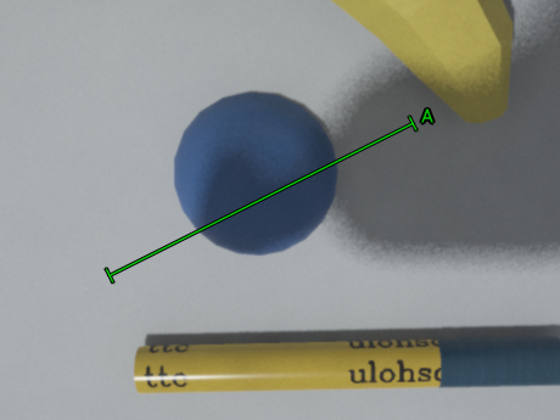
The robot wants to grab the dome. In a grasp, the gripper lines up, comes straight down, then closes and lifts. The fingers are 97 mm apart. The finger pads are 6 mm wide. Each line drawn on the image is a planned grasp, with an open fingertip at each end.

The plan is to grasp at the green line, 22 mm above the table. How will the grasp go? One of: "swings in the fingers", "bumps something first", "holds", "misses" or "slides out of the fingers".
slides out of the fingers
